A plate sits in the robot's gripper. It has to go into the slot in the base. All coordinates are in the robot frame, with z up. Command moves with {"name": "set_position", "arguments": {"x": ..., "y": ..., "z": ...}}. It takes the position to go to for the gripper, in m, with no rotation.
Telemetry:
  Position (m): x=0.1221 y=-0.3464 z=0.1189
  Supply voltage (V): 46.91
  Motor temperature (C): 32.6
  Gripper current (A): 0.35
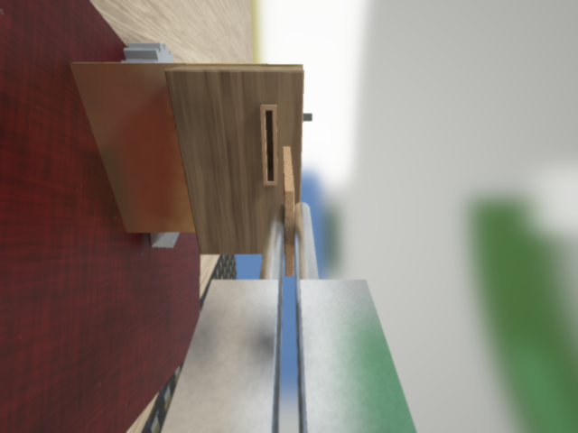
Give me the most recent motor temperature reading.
32.6 C

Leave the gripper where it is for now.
{"name": "set_position", "arguments": {"x": 0.1221, "y": -0.3464, "z": 0.1189}}
